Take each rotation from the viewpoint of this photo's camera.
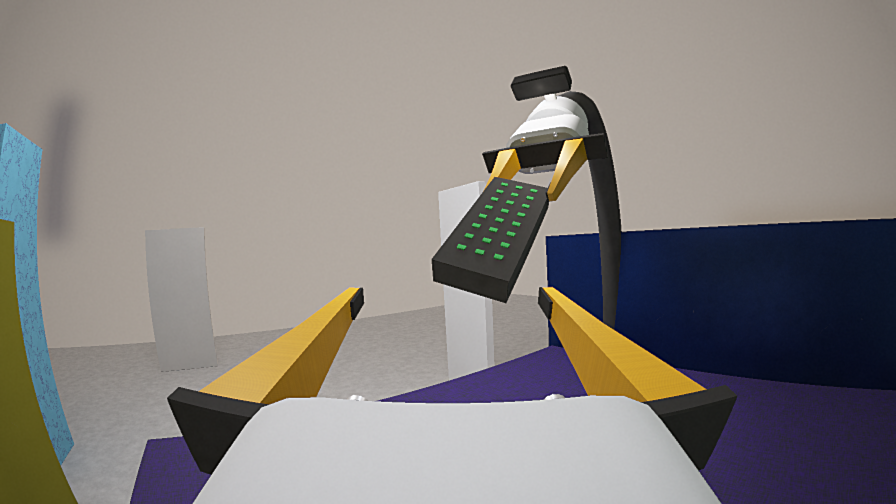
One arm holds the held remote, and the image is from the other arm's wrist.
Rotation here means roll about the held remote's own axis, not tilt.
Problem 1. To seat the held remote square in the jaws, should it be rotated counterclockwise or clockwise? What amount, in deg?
20° counterclockwise
